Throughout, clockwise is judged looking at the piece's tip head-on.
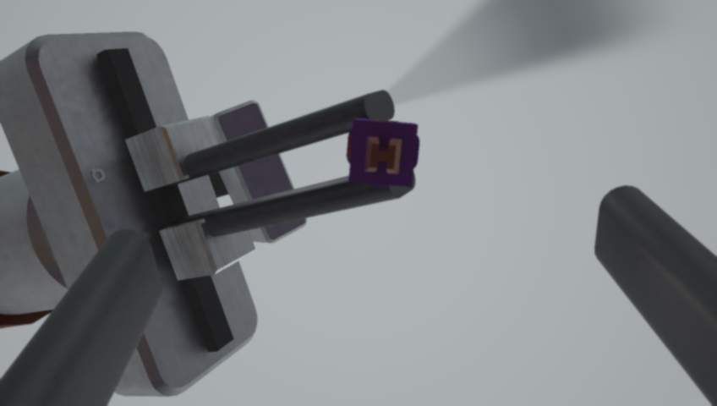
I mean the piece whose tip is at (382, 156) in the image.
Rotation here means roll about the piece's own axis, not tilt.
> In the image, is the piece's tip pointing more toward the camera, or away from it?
toward

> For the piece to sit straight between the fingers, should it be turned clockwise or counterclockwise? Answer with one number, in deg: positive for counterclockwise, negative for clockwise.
22
